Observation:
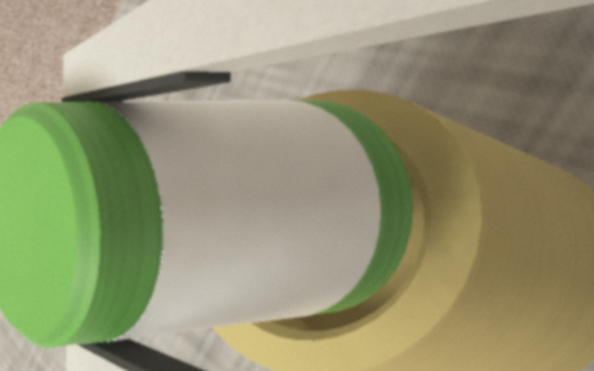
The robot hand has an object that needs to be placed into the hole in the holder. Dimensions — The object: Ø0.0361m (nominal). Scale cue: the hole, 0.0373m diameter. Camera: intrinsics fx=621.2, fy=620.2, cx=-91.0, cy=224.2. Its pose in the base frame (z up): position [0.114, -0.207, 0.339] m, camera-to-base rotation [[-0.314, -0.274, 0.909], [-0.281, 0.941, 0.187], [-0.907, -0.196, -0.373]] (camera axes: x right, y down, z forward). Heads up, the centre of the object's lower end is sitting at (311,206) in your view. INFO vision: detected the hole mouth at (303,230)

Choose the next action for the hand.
Swing the object's back end 16° toward the top of the picture and 2° to the near side, pivoting on its leading end. Move the object 4 mm toward the bottom of the picture and 6 mm to the far side. Then guide it straight in.
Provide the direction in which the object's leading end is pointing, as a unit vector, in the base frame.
[-0.04, -0.28, -0.96]
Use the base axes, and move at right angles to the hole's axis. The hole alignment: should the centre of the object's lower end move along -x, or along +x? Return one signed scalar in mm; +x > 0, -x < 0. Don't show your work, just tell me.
+6
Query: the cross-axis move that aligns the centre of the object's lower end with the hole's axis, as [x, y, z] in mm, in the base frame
[6.3, 4.4, 0.0]
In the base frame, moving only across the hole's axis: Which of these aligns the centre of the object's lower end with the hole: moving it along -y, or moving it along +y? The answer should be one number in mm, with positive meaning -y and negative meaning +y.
-4
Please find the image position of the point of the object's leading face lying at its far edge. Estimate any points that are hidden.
(240,186)
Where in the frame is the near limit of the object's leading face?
(405,233)
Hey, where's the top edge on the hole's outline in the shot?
(344,135)
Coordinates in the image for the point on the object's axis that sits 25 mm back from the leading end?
(189,214)
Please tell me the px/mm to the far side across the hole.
5.0
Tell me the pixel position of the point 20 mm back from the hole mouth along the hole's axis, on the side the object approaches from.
(227,208)
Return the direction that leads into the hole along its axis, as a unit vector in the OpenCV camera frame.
[0.91, 0.20, 0.37]
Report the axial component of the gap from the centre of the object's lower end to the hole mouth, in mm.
9 mm
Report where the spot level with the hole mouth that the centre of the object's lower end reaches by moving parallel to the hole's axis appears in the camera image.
(345,217)
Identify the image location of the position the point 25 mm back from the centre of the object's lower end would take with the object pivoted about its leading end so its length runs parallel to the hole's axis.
(205,173)
